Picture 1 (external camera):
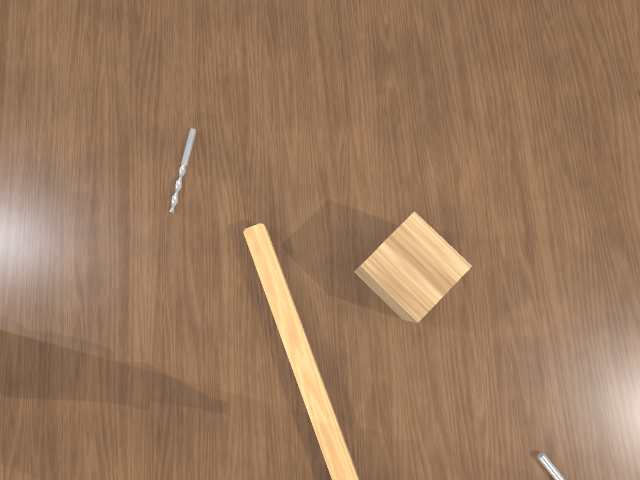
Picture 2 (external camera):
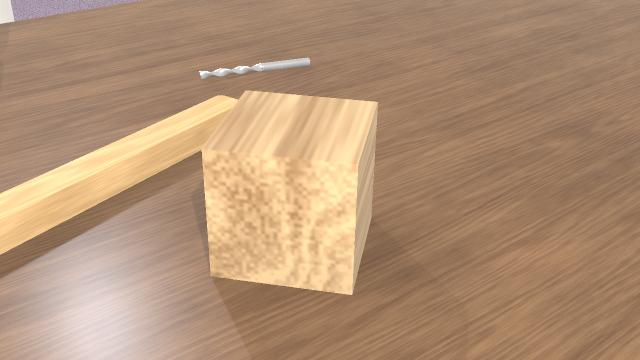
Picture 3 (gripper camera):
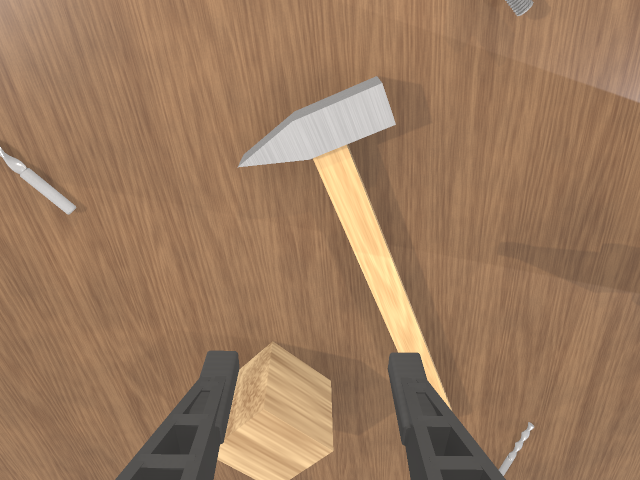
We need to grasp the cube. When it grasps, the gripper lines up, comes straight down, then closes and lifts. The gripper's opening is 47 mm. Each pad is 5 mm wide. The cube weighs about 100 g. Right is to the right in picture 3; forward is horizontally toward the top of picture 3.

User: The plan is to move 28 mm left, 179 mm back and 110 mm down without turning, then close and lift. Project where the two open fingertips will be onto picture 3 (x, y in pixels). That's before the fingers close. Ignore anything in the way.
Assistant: (247, 428) and (311, 429)

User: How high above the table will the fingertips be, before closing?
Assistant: 14 mm

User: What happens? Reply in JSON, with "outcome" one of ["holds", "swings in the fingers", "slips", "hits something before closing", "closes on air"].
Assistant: {"outcome": "slips"}
